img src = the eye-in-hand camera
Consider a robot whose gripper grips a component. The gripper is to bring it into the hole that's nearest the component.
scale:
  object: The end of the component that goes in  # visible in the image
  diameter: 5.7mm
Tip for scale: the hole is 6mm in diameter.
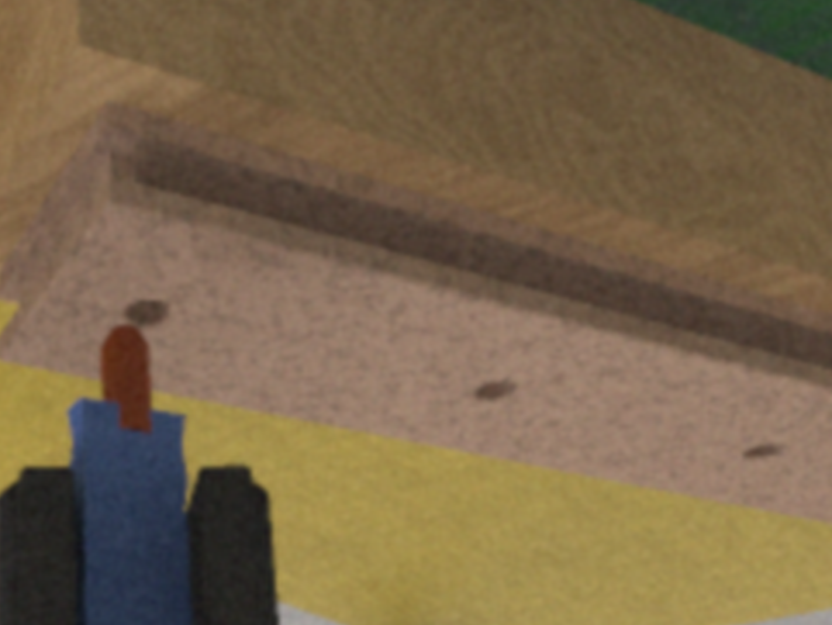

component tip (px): (124, 332)
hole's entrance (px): (148, 314)
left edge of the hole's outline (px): (124, 315)
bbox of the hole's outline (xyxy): [124, 301, 171, 326]
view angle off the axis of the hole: 58 degrees
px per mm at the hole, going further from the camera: 4.2
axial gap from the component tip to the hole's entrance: 0.0090 m
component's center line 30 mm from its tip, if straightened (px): (132, 577)
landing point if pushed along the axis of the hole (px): (122, 265)
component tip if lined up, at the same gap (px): (150, 377)

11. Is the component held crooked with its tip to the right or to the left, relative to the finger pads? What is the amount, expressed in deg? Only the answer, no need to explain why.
0 degrees

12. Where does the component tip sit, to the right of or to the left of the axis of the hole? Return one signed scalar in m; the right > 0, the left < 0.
-0.0029

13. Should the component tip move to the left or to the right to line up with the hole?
right

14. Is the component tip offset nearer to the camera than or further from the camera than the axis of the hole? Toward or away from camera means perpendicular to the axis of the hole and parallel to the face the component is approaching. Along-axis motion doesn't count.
nearer

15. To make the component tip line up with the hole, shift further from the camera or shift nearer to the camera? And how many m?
further, 0.0110 m

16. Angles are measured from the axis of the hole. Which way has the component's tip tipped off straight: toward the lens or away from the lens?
Toward the lens, by 3°.
